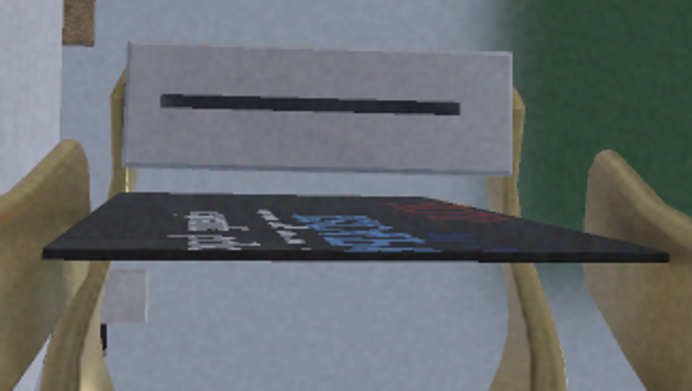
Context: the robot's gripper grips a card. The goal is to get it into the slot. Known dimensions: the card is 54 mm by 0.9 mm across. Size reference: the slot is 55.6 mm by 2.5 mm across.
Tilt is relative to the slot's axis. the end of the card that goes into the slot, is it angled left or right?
left
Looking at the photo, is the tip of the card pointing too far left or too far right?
It's pointing too far left.
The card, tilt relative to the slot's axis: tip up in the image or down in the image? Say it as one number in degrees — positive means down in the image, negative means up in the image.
-2
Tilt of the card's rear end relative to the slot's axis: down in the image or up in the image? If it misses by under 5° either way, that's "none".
none
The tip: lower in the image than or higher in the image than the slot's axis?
Lower
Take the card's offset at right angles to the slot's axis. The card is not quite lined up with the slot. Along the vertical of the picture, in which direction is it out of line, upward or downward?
Downward
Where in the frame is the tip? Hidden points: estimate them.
(278, 197)
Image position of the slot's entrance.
(312, 104)
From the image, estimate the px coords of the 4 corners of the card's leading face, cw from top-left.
(127, 192), (421, 196), (421, 202), (127, 197)
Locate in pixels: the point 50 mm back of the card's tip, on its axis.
(318, 220)
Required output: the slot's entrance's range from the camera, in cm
17.3 cm
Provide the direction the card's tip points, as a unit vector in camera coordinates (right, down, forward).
[-0.17, 0.08, 0.98]
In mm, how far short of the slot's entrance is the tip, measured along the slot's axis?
Can't tell exactly from nearly end-on: roughly 2 to 21 mm. A look from the side would help.
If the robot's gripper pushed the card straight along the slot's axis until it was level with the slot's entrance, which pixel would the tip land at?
(278, 196)
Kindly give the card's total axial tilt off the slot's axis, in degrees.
6°
